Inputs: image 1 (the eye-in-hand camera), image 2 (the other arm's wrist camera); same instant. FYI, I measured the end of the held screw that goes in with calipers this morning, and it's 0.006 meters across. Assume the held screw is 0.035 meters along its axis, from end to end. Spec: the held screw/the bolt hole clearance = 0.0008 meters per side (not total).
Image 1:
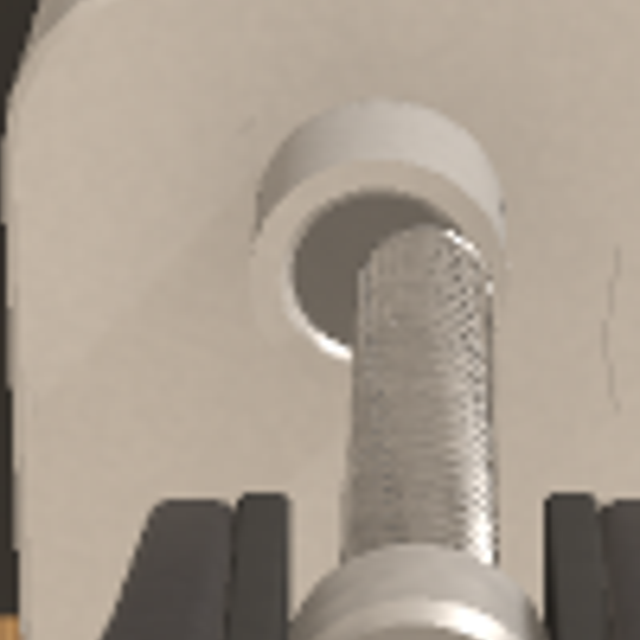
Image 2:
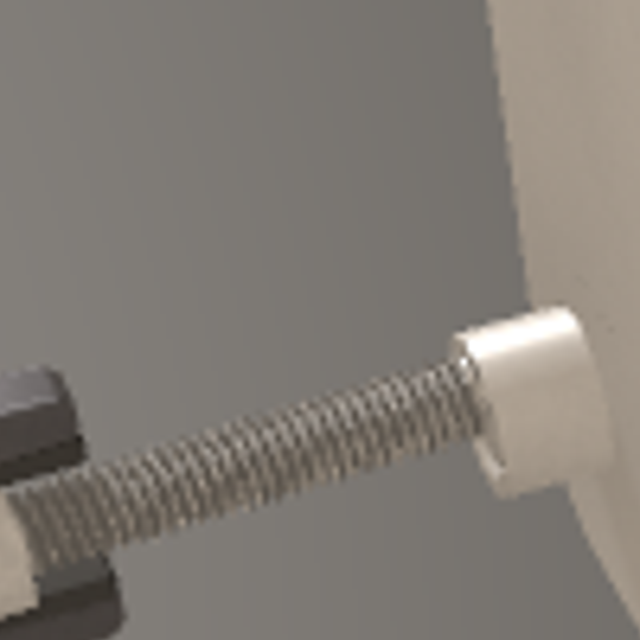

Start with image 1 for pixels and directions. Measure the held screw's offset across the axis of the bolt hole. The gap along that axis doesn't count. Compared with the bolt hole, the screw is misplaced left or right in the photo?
Right

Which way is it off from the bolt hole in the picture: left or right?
Right

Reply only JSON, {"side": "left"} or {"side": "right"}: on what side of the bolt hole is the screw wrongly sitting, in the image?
{"side": "right"}

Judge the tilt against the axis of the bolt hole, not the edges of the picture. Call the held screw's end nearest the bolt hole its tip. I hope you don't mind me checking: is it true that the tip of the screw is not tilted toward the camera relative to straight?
No

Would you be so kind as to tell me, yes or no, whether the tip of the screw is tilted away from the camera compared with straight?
No
